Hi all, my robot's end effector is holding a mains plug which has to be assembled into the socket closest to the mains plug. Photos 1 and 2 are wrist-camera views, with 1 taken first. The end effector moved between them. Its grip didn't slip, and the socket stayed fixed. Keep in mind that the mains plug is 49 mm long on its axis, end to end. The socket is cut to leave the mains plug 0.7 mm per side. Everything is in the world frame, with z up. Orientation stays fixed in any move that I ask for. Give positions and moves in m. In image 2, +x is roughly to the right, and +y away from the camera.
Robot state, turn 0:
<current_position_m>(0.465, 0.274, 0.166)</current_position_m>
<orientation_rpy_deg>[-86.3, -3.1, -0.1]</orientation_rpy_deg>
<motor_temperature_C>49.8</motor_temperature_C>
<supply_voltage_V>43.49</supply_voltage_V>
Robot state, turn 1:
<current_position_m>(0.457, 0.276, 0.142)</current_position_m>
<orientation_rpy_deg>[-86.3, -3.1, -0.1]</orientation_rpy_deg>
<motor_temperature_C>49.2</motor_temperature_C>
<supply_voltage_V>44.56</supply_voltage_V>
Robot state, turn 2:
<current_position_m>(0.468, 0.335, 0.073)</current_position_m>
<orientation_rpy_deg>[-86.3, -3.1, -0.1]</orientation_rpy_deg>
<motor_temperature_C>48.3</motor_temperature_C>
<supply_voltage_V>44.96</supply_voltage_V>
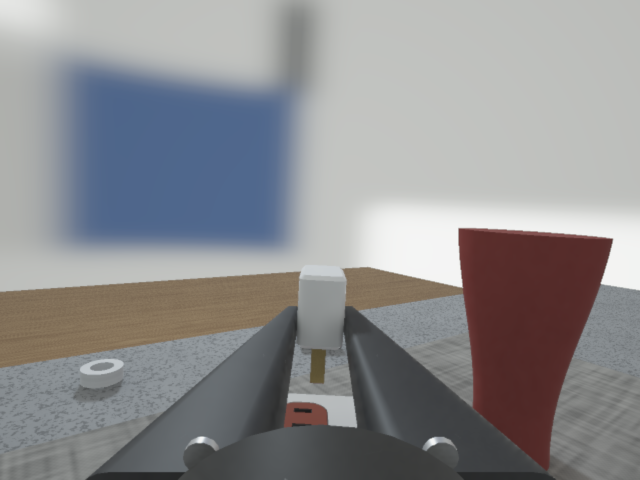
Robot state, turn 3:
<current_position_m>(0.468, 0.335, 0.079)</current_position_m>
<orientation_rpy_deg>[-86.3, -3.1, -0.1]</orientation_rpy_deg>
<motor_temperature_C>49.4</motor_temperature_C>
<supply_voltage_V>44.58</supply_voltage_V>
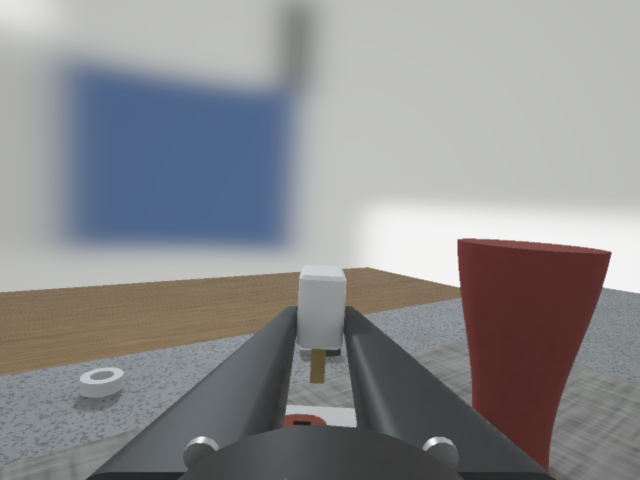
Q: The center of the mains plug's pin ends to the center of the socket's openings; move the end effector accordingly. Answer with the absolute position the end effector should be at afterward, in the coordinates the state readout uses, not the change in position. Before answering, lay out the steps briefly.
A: Now at (0.468, 0.335, 0.079)
Move by (-0.006, -0.004, -0.024)
x: 0.468 - 0.006 = 0.462
y: 0.335 - 0.004 = 0.331
z: 0.079 - 0.024 = 0.055
Answer: (0.462, 0.331, 0.055)

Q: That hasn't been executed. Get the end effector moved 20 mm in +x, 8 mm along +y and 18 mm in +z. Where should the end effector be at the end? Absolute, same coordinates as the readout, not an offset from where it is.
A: (0.488, 0.343, 0.097)
